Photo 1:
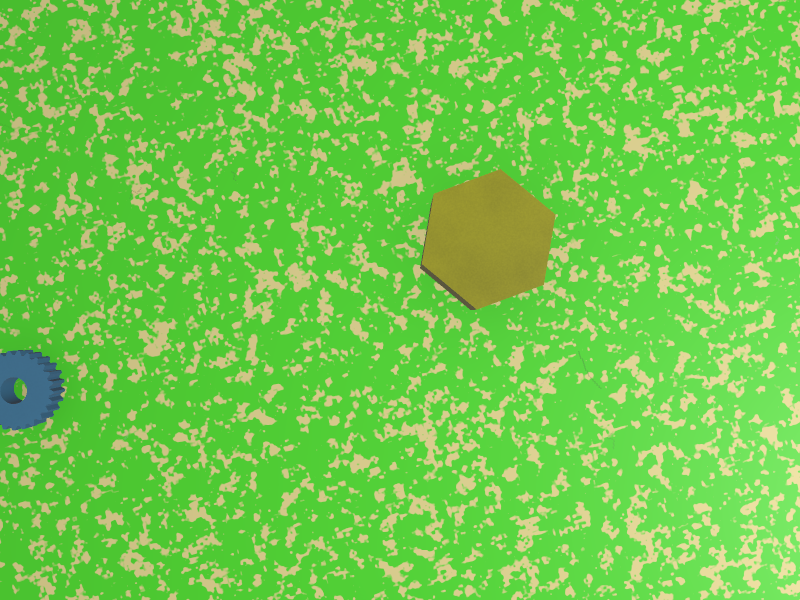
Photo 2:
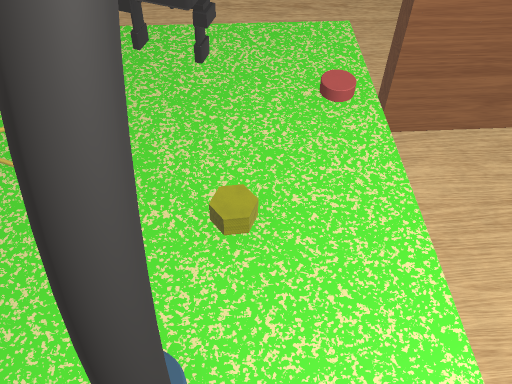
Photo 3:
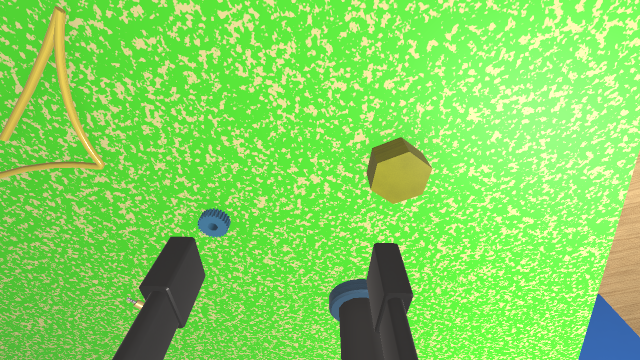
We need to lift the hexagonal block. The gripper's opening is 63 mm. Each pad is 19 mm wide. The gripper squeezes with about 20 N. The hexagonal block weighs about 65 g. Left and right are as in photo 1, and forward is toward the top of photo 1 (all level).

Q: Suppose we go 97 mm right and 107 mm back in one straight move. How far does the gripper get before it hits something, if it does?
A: All the way
